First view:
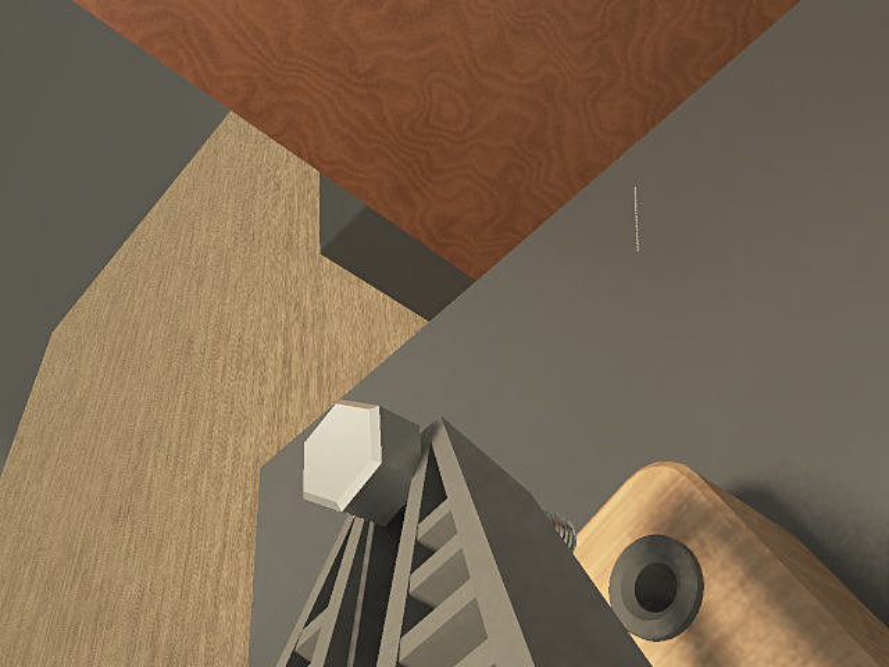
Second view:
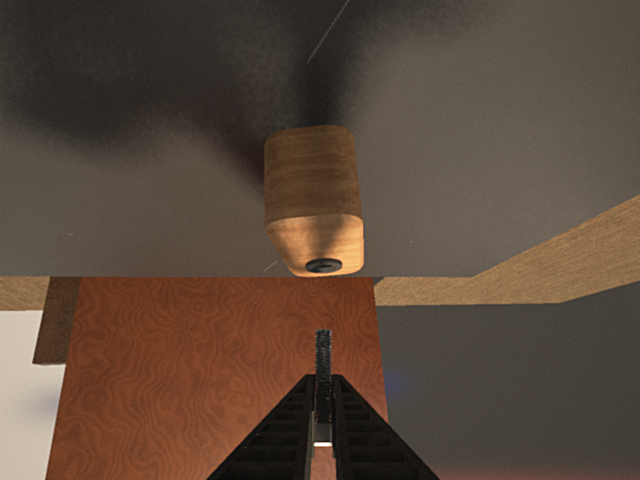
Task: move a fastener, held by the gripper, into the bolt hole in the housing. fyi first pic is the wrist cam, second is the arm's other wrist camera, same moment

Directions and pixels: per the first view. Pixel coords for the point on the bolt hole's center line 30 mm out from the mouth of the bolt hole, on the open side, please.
(544, 534)
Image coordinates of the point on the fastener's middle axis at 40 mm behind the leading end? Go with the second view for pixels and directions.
(323, 425)
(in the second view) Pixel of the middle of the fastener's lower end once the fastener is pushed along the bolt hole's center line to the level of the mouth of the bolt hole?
(319, 266)
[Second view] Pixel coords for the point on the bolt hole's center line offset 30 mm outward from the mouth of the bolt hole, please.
(327, 328)
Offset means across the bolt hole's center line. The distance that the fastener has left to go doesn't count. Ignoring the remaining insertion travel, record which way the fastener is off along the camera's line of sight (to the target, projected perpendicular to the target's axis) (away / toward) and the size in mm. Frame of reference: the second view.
Toward, 4.0 mm
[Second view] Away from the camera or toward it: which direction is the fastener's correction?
Away from the camera.
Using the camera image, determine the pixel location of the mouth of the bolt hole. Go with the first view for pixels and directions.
(649, 584)
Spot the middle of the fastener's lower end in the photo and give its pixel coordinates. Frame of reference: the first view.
(556, 542)
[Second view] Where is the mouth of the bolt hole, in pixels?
(324, 268)
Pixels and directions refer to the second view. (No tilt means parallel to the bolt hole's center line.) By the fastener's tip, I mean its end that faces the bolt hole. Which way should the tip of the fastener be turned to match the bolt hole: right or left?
Left
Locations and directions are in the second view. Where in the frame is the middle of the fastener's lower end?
(323, 330)
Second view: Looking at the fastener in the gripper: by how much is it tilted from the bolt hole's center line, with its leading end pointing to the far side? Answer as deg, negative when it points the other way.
+8
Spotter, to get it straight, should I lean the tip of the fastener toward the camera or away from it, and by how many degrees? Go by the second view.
Toward the camera, 8°
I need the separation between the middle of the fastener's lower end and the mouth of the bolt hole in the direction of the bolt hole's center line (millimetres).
31.6 mm
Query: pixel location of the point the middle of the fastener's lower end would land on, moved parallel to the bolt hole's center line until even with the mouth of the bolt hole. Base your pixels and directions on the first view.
(669, 594)
